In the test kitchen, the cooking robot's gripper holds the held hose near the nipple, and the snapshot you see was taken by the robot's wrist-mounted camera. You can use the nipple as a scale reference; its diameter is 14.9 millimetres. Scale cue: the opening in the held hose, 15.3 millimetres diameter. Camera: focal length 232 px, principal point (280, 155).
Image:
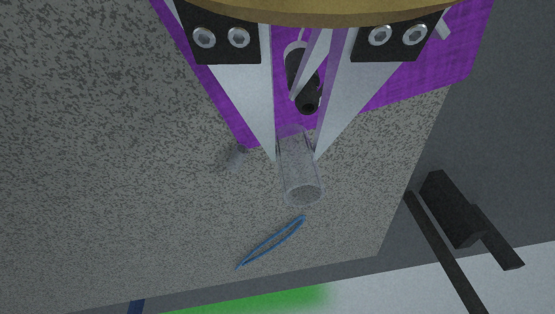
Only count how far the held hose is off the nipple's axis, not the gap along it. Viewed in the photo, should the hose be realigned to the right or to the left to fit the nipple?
Right

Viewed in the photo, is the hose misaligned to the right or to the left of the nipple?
Left

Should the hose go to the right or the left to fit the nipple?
It should go to the right.

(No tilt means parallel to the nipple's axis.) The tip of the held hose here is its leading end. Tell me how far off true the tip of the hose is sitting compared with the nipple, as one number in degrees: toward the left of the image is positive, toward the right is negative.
4.6°

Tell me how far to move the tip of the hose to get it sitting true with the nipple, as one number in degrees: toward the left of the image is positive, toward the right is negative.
-4.6°

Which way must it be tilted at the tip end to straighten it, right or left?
right

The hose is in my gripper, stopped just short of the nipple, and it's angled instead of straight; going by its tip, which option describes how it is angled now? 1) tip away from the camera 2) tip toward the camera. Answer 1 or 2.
1

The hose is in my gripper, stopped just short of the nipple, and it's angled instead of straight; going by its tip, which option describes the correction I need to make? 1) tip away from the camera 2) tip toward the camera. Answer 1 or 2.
2
